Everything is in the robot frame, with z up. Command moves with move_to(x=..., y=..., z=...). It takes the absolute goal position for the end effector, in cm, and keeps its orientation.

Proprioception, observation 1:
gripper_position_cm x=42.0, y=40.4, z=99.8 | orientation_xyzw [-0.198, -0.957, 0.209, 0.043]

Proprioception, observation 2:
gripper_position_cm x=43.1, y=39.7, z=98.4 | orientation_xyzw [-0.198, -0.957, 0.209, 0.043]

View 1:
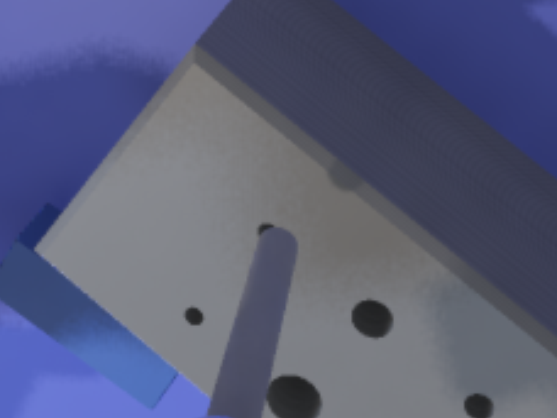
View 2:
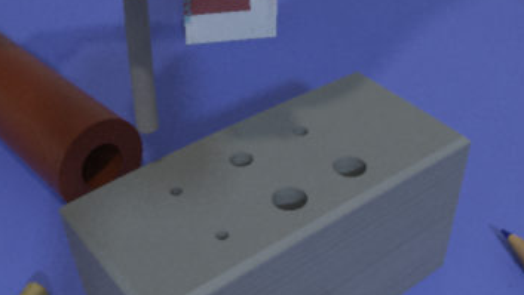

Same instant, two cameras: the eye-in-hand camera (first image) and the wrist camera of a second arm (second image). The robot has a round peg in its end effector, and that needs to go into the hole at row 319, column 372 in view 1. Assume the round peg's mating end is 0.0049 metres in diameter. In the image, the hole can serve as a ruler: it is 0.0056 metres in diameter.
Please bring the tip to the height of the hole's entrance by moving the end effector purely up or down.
move_to(x=43.1, y=39.7, z=97.1)
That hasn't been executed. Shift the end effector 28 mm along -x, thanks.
move_to(x=40.3, y=39.7, z=98.4)
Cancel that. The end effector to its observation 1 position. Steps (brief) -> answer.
Now at x=43.1, y=39.7, z=98.4
Move by x=-1.1, y=0.7, z=1.4
x: 43.1 - 1.1 = 42.0
y: 39.7 + 0.7 = 40.4
z: 98.4 + 1.4 = 99.8
Final answer: move_to(x=42.0, y=40.4, z=99.8)
